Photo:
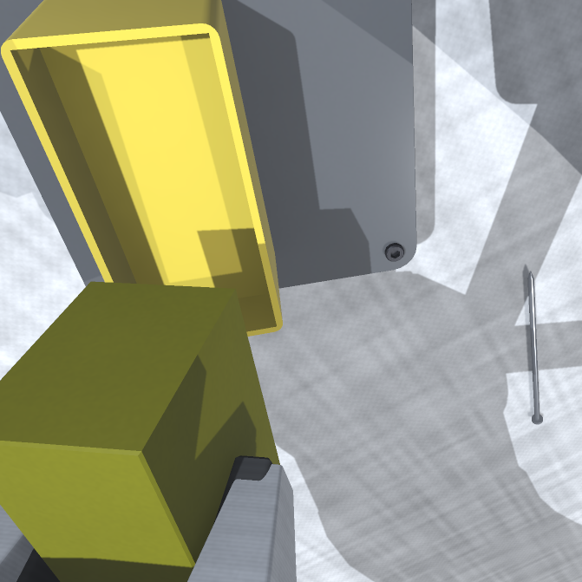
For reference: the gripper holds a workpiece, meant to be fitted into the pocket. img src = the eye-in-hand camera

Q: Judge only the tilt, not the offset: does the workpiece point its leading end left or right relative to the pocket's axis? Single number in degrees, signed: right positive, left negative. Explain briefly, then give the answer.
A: Leading end at [205, 405]
20 mm back along its center line: [150, 514]
If it were straight, that would be at [202, 514]
The difference has a component of 52.6 px left
At about 7.88 px/mm, that's 52.6 / 7.88 = 6.7 mm
Its back end leans asin(6.7 / 20) = 20° that way, so its leading end points right
Answer: 20

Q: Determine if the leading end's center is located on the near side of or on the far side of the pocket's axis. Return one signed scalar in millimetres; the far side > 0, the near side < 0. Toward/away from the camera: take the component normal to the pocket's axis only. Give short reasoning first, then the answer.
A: Leading end at [205, 405], pocket at [170, 216]
Gap along the axis ≈ 18.3 mm
Pushed straight in, it lands at [207, 332]
Its miss has a component of 111.6 px to the far side
Scale that way ≈ 4.7 px/mm
Offset = 111.6 / 4.7 = 23.7 mm
Answer: 23.7

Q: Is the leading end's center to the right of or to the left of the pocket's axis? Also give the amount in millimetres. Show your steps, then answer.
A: Leading end at [205, 405], pocket at [170, 216]
Gap along the axis ≈ 18.3 mm
Pushed straight in, it lands at [207, 332]
Its miss has a component of 44.7 px right
Scale that way ≈ 6.24 px/mm
Offset = 44.7 / 6.24 = 7.2 mm
Answer: Right, 7.2 mm
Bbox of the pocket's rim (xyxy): [10, 32, 276, 349]
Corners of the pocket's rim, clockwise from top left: [10, 50], [208, 32], [276, 326], [143, 349]
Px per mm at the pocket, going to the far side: 5.5
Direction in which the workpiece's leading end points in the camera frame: [0.10, -0.62, 0.78]
